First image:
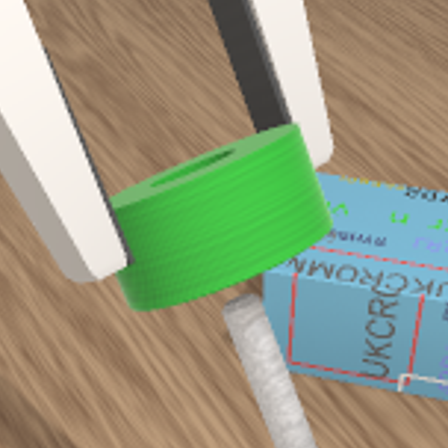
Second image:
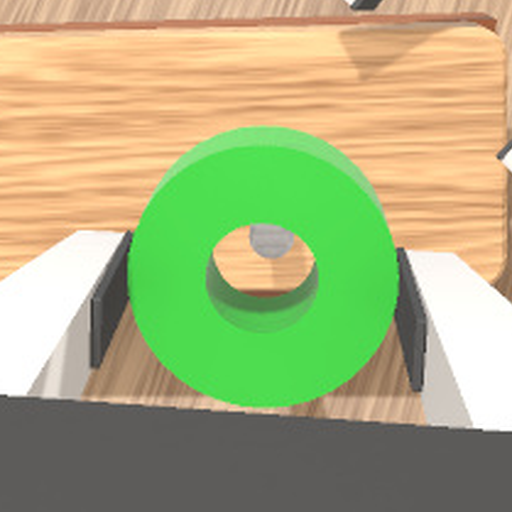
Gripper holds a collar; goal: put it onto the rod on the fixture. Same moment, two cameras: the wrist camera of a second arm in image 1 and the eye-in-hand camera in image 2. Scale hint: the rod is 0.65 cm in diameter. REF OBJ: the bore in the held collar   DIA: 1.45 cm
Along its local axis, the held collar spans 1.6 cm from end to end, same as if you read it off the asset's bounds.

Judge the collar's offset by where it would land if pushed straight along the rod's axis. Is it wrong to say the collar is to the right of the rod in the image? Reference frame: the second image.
Yes
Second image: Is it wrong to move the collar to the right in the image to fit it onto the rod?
No
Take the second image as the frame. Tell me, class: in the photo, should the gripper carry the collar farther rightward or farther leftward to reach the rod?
It should carry it farther rightward.
